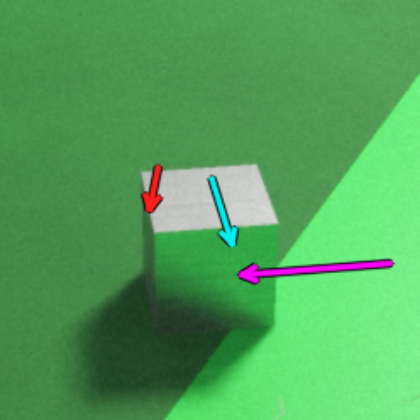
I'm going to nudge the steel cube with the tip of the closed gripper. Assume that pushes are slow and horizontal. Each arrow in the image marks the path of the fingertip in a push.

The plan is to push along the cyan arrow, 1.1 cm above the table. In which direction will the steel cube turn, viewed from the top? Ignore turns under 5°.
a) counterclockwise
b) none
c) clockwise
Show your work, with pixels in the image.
The push goes from (211, 178) to (232, 243).
In the image, it goes mostly down.
The center of mass is at (207, 248). Projected to the push's height, it's at (207, 259).
The push's line passes right of the center of mass.
Pushing down, right of the center of mass, turns it clockwise.
Answer: c
